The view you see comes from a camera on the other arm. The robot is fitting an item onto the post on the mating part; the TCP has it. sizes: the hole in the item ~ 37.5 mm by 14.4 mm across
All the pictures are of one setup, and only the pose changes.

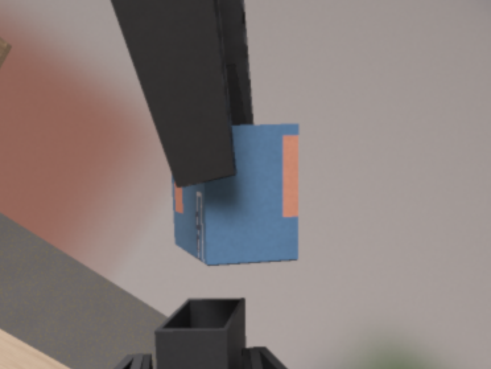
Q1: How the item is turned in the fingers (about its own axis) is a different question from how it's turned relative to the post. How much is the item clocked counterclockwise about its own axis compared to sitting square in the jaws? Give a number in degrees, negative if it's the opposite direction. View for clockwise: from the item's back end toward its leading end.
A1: 18.9

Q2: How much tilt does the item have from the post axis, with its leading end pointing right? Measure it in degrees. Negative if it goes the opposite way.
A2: 0.2

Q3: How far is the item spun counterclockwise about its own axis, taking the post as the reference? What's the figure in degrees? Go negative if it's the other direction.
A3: 18.9

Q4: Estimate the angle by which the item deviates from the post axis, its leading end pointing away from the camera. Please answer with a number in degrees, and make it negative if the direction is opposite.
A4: 1.0
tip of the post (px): (204, 312)
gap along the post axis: 11.8 mm

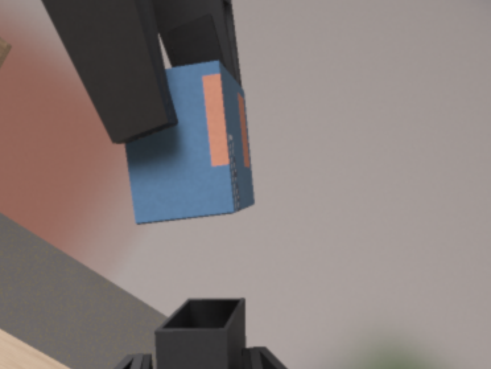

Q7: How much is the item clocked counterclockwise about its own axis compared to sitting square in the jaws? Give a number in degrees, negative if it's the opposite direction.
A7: 8.1

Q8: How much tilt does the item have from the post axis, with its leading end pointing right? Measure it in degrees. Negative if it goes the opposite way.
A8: 4.7

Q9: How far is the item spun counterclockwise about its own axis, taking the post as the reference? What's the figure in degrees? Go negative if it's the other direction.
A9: -0.4

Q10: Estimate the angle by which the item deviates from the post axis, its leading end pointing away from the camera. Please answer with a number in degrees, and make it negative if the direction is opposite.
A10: -0.7
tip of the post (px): (204, 312)
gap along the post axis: 19.9 mm

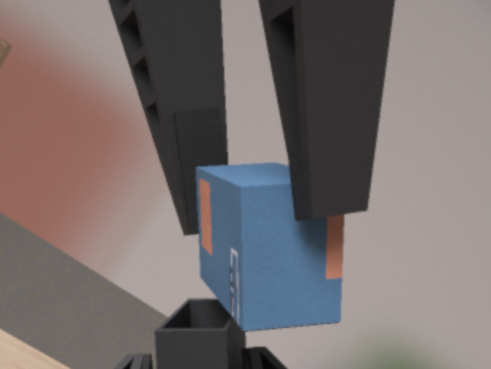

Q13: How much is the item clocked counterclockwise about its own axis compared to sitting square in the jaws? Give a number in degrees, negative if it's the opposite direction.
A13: -12.9

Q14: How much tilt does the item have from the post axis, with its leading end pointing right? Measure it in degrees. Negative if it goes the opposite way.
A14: 0.1

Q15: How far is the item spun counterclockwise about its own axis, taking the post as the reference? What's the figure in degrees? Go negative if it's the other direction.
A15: 18.8

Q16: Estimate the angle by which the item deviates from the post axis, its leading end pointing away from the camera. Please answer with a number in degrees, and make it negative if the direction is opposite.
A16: 5.8
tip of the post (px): (204, 312)
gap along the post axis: 3.9 mm
